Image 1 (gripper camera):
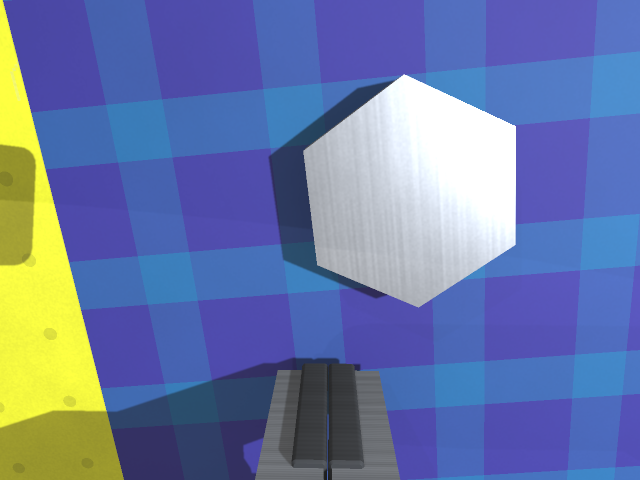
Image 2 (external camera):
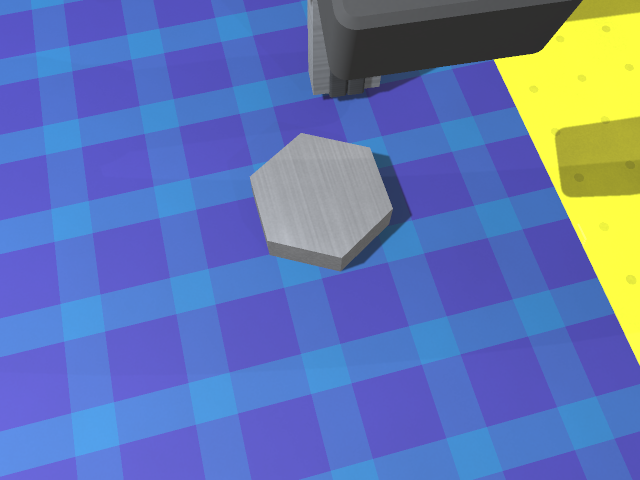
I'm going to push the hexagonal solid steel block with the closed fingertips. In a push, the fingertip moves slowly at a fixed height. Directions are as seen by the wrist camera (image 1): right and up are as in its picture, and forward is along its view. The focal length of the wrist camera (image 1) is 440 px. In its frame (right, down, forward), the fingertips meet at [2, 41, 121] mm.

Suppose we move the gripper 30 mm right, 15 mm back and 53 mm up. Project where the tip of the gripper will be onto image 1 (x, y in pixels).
[451, 190]

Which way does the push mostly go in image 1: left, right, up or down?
up

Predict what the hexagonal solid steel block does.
It slides, and turns counterclockwise by about 35° (seen from above).

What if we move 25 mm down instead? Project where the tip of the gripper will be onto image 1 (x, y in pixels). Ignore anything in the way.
[328, 477]

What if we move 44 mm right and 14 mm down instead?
[488, 440]

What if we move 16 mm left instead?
[271, 387]
